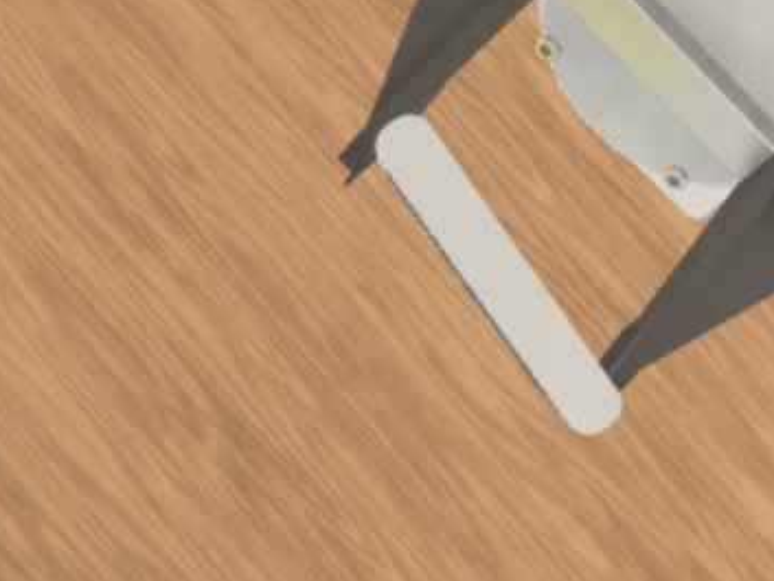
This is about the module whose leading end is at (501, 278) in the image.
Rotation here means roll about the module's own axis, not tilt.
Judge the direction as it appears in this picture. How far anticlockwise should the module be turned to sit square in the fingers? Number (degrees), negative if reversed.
11
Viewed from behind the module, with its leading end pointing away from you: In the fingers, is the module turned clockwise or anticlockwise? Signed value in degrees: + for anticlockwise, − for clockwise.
11
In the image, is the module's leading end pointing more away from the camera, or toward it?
toward
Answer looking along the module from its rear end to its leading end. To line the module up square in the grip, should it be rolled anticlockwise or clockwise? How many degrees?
11 deg clockwise
